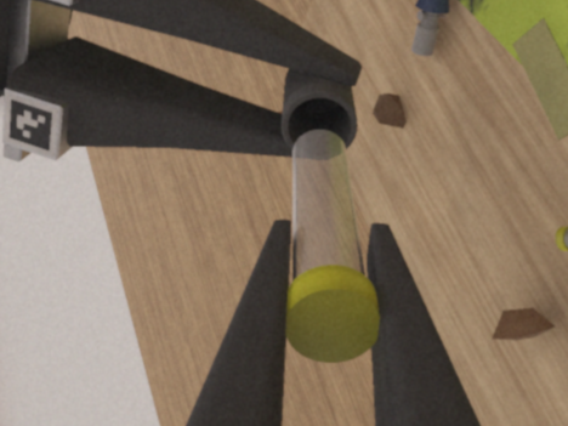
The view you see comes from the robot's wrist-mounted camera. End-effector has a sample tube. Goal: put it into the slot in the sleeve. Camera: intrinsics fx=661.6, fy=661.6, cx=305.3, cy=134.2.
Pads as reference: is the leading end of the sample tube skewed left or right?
Left

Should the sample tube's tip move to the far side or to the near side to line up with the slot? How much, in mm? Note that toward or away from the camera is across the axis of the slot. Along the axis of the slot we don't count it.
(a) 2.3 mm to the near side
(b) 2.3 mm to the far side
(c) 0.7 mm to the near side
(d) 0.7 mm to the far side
a

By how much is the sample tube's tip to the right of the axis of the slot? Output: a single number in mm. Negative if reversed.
-0.4

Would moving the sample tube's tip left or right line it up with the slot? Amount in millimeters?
Right, 0.4 mm
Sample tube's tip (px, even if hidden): (319, 151)
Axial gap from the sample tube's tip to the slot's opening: 9.2 mm
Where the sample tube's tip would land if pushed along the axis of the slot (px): (318, 135)
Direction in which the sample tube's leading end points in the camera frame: [-0.02, -0.45, 0.90]
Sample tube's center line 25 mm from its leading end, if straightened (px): (321, 206)

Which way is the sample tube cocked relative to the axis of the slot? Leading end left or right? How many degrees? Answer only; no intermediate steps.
Left, 1 degree
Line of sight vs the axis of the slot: 25 degrees
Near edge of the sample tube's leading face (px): (318, 130)
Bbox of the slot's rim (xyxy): [287, 97, 351, 155]
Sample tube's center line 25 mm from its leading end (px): (323, 207)
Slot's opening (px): (319, 127)

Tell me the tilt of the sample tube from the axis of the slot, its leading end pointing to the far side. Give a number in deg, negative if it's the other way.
0
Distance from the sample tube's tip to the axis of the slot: 2.4 mm
